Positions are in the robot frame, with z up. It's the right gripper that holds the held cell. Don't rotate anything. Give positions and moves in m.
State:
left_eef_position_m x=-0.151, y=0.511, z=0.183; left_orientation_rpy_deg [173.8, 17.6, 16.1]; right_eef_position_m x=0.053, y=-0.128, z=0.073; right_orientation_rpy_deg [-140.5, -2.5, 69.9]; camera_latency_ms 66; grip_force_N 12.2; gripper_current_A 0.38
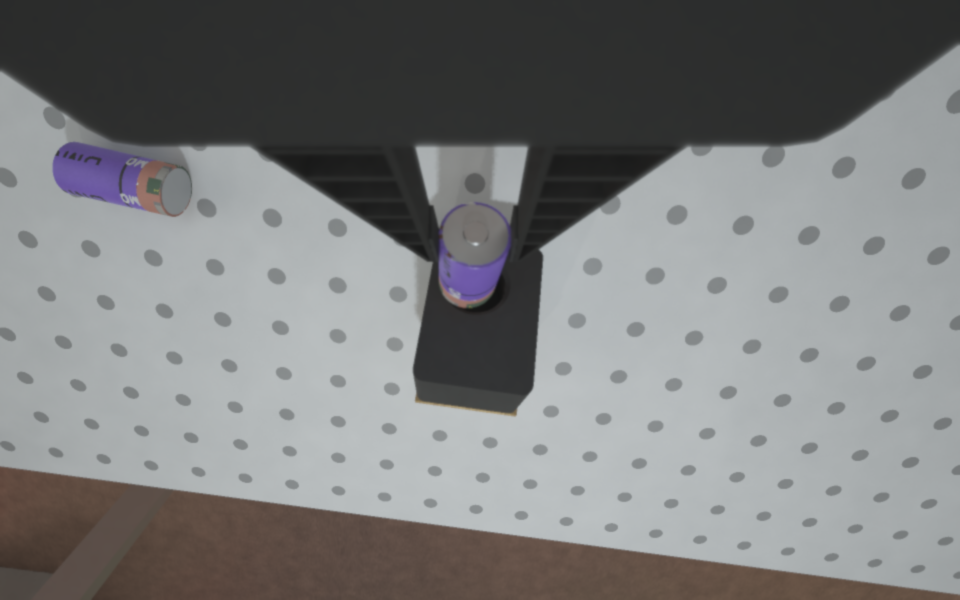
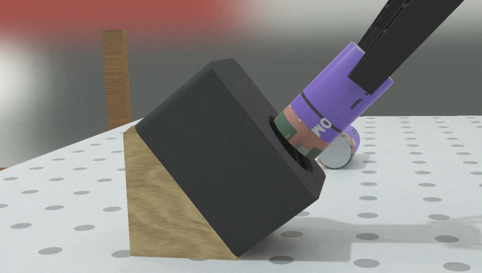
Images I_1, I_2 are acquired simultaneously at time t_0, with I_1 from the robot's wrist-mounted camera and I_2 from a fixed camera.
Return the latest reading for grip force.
12.2 N
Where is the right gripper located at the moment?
x=0.053, y=-0.128, z=0.073
